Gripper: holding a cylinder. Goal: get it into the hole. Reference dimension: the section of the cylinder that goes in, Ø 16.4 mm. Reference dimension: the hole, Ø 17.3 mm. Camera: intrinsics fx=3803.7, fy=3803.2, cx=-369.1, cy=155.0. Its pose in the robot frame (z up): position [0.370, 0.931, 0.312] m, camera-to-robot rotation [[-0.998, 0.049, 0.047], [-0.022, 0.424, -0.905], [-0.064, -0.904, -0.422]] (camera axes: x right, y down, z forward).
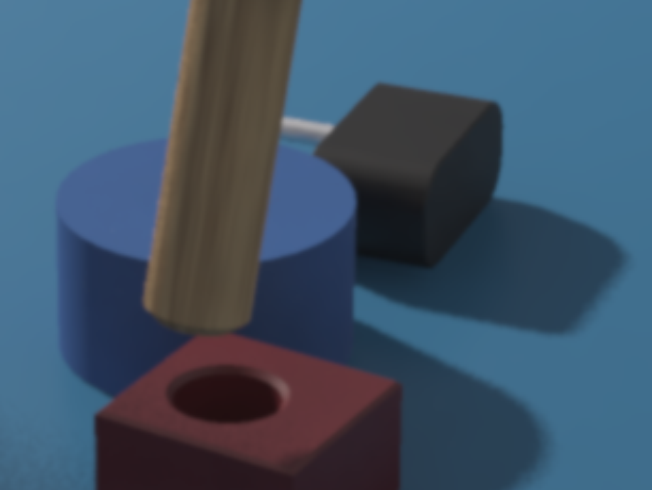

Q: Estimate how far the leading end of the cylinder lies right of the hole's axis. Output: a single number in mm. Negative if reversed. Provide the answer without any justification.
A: -5
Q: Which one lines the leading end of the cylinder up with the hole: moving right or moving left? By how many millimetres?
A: 5 mm right
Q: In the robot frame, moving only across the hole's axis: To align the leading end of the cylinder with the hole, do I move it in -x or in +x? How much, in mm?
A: 6 mm -x
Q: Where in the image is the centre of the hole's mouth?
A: (227, 393)
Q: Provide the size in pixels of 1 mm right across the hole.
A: 6.5
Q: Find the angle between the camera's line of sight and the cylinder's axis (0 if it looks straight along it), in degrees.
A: 70
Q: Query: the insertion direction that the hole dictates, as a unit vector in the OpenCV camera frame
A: [0.06, 0.90, 0.42]
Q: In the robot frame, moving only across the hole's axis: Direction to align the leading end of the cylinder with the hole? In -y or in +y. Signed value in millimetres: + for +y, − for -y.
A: -5
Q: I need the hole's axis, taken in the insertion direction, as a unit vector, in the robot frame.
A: [0.00, 0.00, -1.00]
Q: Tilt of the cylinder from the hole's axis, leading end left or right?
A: Left
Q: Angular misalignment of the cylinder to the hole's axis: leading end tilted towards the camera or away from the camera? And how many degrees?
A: 8° towards
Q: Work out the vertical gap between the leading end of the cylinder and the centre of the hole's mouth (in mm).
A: 16
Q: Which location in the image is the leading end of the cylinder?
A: (194, 321)
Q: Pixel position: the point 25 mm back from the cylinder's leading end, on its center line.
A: (219, 168)
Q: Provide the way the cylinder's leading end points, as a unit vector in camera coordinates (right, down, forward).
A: [-0.10, 0.94, 0.31]
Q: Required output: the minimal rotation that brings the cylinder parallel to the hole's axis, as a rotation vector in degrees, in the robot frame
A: [-7, 9, 0]
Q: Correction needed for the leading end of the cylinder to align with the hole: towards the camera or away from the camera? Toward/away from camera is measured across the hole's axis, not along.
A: Away
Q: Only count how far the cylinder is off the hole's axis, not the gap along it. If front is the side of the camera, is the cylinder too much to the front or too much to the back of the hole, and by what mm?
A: Too much to the front, 6 mm.
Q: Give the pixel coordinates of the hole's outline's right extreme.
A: (283, 394)
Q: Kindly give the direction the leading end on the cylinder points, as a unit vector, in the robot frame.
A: [0.16, 0.12, -0.98]
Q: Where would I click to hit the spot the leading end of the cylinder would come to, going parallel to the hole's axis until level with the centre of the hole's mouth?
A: (195, 411)
